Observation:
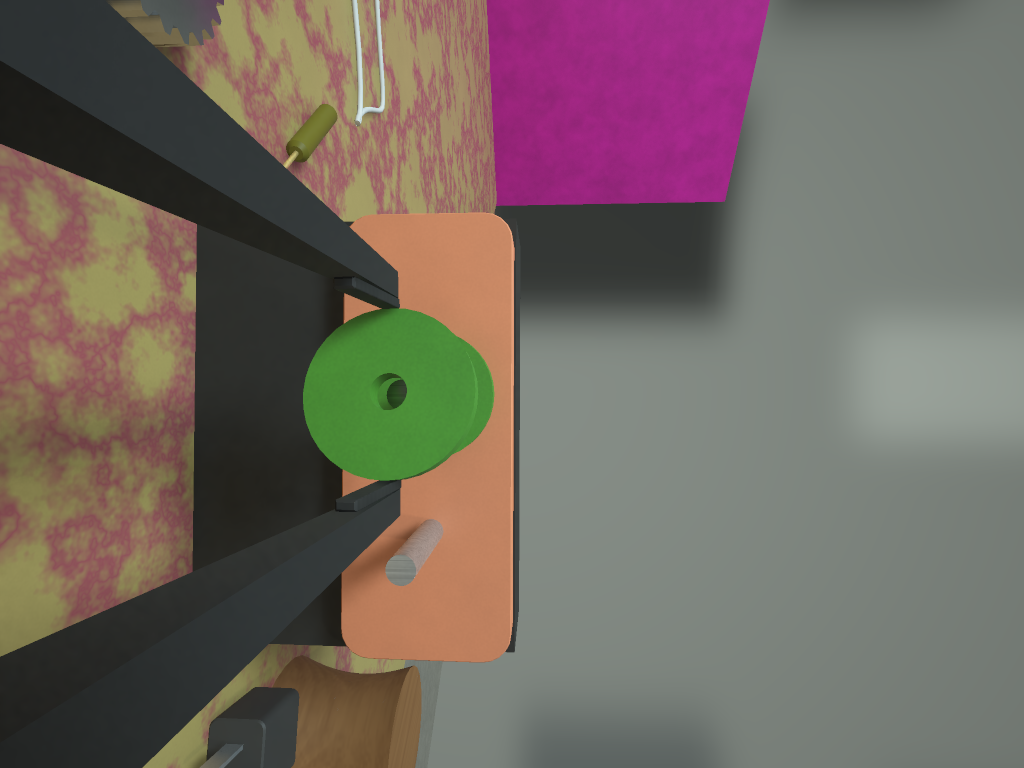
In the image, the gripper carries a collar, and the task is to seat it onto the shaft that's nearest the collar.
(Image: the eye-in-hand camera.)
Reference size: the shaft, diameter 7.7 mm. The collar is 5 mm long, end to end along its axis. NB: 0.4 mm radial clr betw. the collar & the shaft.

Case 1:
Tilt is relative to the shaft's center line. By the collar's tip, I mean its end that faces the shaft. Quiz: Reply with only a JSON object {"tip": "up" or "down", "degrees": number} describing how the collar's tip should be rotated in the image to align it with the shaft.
{"tip": "up", "degrees": 10}
